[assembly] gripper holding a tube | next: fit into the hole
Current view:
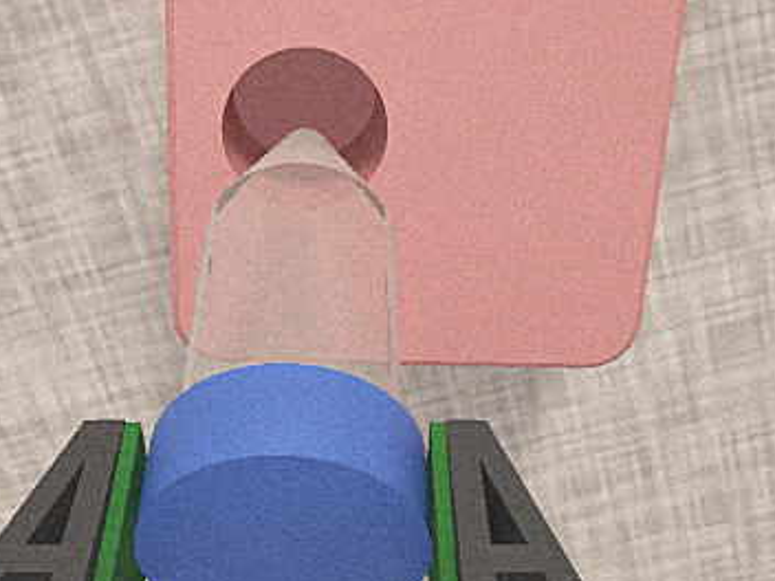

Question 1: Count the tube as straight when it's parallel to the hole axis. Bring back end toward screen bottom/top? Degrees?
Toward screen top, 20°
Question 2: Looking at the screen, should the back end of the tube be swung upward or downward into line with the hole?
upward
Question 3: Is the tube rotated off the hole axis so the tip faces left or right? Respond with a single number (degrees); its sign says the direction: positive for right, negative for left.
2
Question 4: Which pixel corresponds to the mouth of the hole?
(305,130)
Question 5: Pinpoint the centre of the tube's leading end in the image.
(305,146)
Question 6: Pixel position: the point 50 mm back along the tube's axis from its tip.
(292,379)
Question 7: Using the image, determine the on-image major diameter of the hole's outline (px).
166 px
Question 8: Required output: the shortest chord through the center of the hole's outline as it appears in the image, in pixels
163 px
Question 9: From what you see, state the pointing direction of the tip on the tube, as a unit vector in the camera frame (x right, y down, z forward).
[0.00, -0.67, 0.75]
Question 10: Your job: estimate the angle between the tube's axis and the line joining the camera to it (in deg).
34°
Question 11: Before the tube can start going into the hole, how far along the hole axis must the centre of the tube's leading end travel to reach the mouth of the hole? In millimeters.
Hard to tell when looking along the axis: roughly 5 to 25 mm. A look from the side would help.
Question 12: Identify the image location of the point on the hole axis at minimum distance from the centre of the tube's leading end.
(305,146)
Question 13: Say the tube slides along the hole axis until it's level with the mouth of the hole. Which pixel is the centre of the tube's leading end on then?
(305,130)
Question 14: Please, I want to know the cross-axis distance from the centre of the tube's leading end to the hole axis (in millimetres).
0 mm
